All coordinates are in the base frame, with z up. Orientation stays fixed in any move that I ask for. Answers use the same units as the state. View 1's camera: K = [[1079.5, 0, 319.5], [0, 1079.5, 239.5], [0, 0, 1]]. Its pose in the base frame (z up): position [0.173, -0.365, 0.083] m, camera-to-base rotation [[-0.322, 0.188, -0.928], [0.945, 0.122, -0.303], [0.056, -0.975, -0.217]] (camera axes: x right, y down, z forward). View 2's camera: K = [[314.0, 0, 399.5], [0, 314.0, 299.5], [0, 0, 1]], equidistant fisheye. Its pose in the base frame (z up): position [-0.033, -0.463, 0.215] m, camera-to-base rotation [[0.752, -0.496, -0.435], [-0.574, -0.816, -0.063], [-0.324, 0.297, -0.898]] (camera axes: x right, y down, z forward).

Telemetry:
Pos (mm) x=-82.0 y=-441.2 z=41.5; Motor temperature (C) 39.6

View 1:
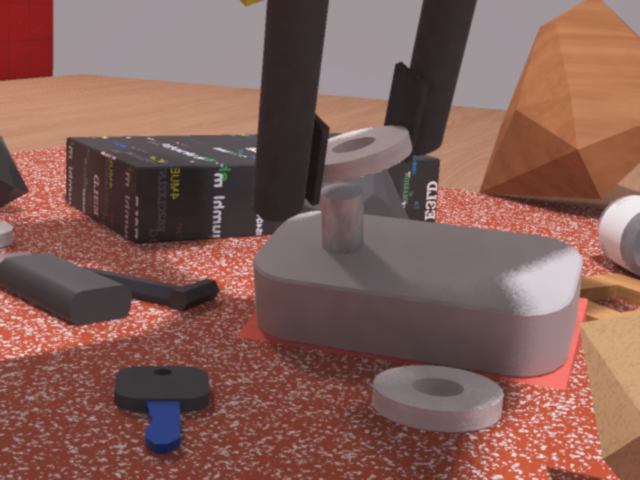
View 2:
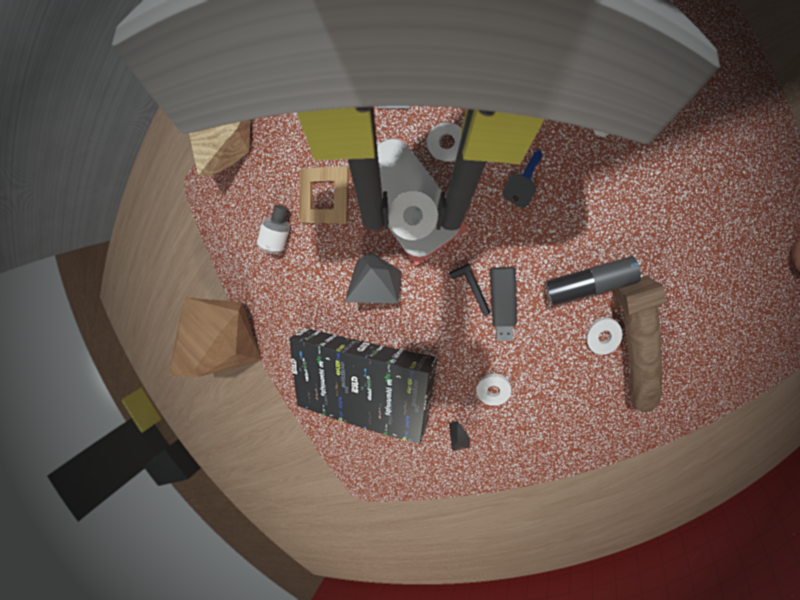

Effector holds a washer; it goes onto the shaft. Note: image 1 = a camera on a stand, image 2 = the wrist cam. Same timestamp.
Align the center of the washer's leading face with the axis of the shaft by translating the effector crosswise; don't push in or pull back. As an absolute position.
x=-79.8 y=-444.8 z=40.9
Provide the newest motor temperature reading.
39.6 C
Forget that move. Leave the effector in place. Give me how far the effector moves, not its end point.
x=0.0 y=0.0 z=0.0
